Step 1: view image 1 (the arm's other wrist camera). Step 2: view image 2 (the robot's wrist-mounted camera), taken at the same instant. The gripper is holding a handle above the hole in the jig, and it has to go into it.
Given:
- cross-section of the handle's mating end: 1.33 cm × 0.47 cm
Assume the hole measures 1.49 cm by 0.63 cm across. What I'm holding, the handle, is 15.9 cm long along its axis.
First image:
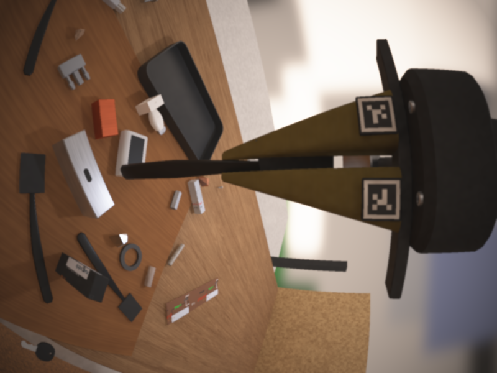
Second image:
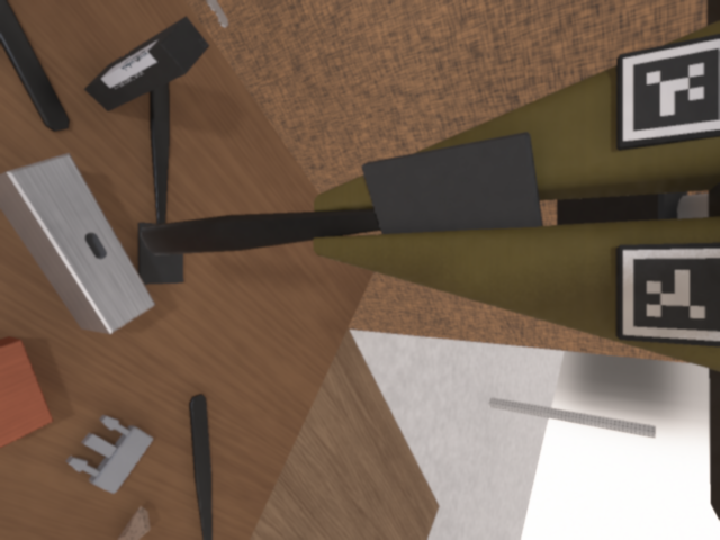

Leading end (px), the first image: (122, 172)
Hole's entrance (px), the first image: (87, 175)
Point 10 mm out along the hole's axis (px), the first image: (92, 174)
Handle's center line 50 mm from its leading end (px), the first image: (163, 169)
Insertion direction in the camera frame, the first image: [-0.93, -0.01, 0.37]
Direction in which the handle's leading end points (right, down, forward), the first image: [-0.93, -0.01, 0.37]
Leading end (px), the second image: (146, 241)
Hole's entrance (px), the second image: (95, 245)
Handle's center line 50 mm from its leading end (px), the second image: (218, 234)
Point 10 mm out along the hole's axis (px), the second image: (104, 245)
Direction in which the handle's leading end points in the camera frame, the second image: [-0.80, 0.01, 0.59]
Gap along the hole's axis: 59.4 mm
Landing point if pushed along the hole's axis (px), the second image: (87, 246)
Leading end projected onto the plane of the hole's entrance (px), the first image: (91, 175)
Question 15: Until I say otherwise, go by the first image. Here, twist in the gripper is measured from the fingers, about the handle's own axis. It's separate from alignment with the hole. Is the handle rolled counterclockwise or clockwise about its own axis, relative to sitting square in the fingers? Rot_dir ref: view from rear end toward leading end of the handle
Counterclockwise
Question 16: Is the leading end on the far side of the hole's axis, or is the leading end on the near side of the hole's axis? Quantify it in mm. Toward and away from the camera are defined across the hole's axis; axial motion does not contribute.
Far side, 4.2 mm
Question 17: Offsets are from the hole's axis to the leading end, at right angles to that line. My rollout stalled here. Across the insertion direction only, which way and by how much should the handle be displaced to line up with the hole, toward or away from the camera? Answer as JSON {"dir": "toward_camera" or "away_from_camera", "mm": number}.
{"dir": "toward_camera", "mm": 4.2}
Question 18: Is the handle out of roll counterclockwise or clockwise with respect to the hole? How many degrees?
0°
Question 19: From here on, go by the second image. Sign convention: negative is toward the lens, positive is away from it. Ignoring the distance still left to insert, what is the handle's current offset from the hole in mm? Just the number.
-4.2
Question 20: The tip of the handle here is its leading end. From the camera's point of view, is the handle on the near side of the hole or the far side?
The near side.
